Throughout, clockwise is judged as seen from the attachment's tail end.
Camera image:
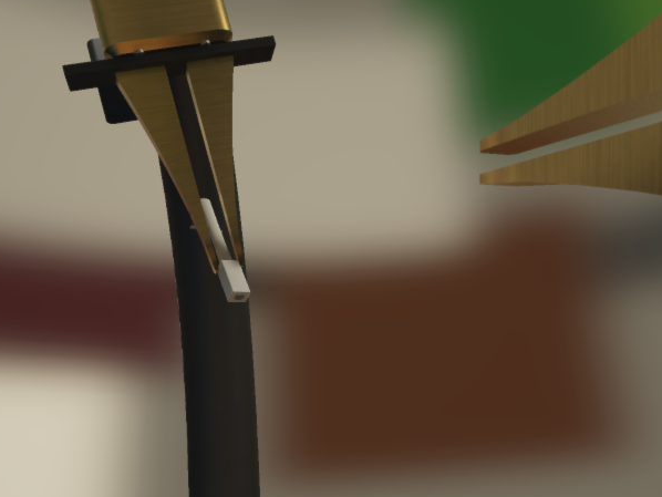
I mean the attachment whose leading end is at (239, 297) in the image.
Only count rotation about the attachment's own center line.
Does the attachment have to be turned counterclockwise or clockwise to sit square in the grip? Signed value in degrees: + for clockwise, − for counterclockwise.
23
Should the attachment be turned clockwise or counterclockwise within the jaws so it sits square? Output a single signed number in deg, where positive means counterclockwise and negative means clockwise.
-23
